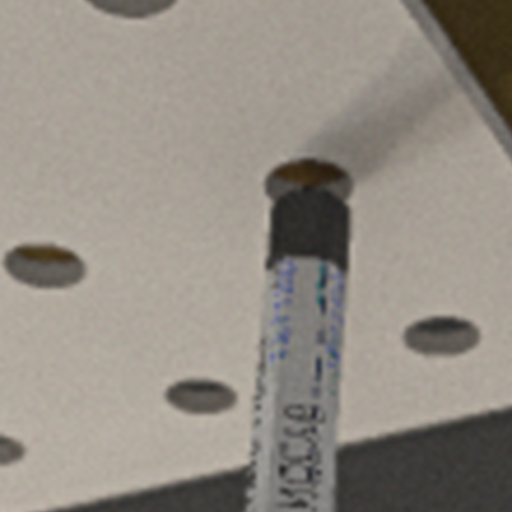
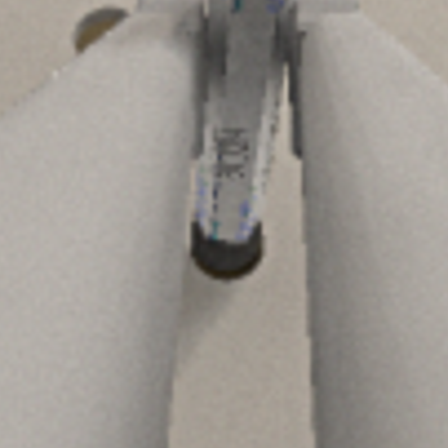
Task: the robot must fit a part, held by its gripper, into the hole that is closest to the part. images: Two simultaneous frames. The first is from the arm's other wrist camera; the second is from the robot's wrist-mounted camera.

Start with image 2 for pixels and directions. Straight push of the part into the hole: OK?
No. Swing the part's back end 3 deg to the left and 2 deg toward the viewer, pivoting on its leading end. Move the part 0.8 mm away from the viewer. Then slide it straight in.
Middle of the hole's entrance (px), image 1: (308, 186)
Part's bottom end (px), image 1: (311, 204)
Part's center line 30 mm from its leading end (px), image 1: (292, 466)
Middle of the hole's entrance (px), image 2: (227, 245)
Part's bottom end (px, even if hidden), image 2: (224, 243)
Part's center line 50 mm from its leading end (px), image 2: (249, 30)
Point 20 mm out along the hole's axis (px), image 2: (228, 179)
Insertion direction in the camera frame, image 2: [-0.02, 0.49, 0.87]
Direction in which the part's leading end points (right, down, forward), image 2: [-0.07, 0.52, 0.85]
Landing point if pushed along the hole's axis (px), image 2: (224, 251)
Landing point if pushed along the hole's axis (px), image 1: (312, 181)
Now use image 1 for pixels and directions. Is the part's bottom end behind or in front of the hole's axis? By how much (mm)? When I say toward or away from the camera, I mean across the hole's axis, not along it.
In front, 0.8 mm
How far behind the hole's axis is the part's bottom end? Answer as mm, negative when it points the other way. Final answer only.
-0.8
